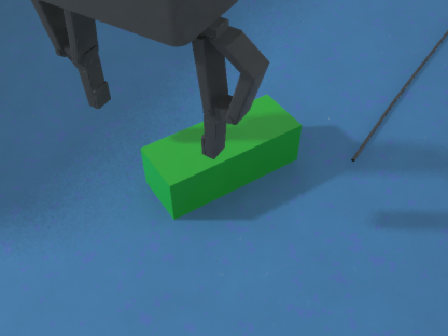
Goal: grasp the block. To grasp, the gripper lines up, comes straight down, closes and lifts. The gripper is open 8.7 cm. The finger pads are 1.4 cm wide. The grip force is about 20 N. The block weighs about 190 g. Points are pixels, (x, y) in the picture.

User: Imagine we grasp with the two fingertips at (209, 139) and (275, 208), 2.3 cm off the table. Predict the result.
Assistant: A finger hits the block on the way in.
